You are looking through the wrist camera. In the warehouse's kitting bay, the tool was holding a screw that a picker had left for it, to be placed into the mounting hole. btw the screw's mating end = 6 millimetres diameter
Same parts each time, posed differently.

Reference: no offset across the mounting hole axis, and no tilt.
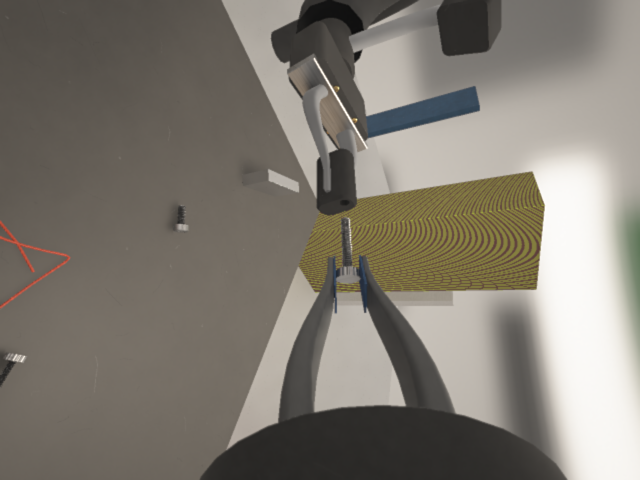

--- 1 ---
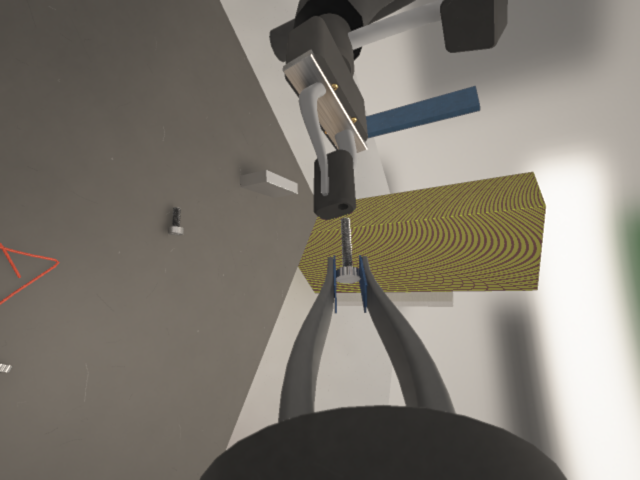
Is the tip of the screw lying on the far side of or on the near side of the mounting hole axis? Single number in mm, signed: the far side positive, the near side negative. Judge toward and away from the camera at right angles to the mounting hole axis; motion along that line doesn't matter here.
8
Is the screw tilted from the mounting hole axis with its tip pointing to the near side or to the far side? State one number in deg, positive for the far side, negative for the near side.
0
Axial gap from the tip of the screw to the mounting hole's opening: 5 mm

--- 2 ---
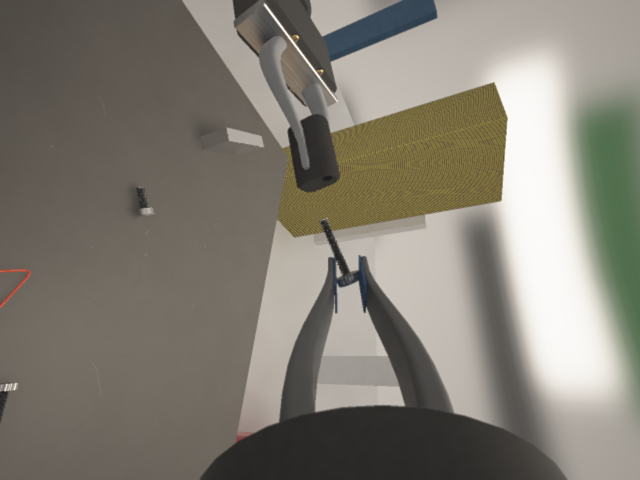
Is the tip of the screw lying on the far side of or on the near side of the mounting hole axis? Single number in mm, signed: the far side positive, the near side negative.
3
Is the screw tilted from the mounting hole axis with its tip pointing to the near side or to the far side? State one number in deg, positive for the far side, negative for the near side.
-17
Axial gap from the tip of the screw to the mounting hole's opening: 24 mm

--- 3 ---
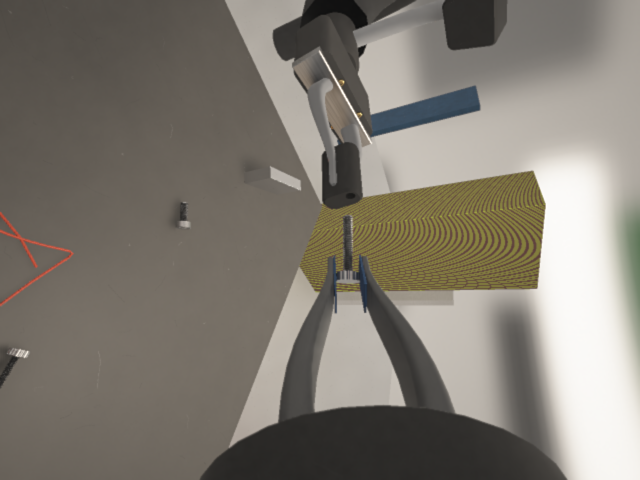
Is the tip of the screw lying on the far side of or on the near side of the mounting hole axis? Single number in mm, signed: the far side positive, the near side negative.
-3
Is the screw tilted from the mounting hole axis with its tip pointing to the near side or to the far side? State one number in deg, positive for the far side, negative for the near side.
-11
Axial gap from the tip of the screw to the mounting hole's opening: 18 mm

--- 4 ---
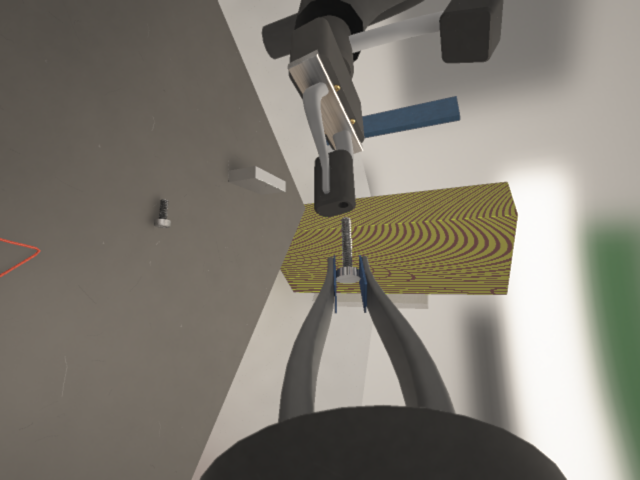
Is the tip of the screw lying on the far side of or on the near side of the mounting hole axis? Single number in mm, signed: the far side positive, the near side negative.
3
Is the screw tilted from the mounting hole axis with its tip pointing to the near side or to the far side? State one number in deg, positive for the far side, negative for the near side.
0
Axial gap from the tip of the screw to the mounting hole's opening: 9 mm

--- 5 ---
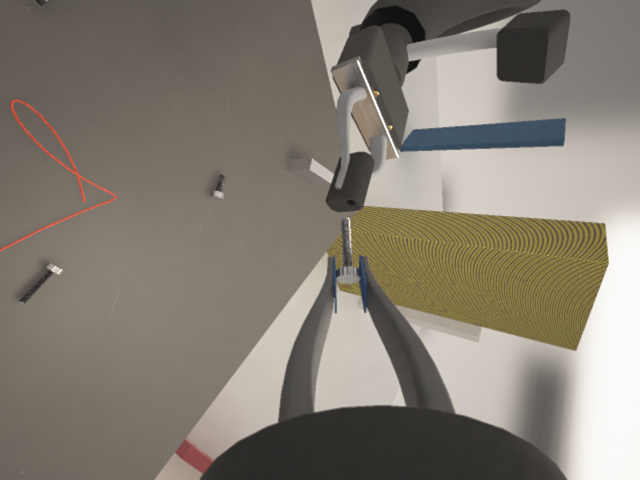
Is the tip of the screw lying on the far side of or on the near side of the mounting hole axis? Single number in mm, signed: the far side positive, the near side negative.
-7
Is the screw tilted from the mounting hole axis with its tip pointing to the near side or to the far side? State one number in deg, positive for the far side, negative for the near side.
2
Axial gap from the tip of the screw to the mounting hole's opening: 18 mm

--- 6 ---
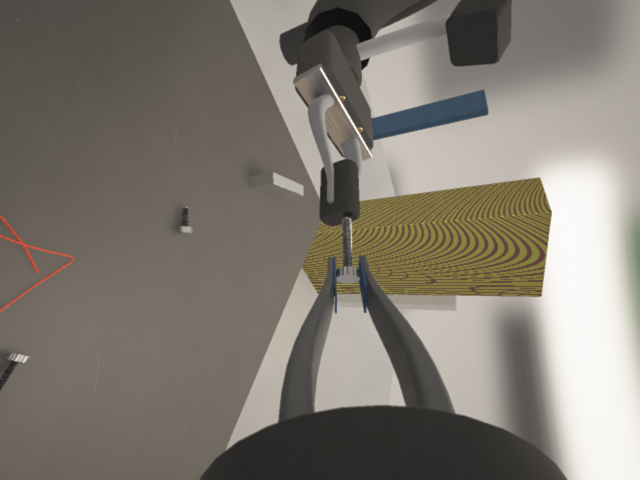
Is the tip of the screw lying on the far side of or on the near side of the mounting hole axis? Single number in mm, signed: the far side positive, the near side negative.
-3
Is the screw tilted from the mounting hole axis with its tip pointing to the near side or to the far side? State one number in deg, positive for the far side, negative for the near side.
0
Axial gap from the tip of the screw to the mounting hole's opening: 6 mm

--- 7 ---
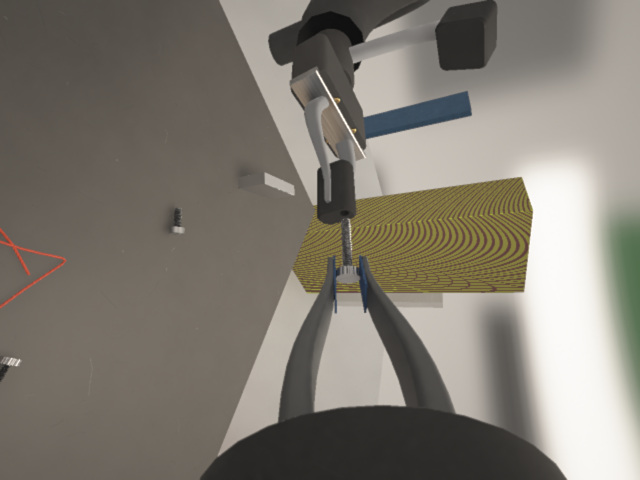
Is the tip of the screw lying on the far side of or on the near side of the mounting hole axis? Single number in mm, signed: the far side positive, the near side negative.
-7
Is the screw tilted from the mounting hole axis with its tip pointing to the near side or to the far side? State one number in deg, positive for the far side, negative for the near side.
2
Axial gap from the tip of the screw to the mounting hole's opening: 10 mm
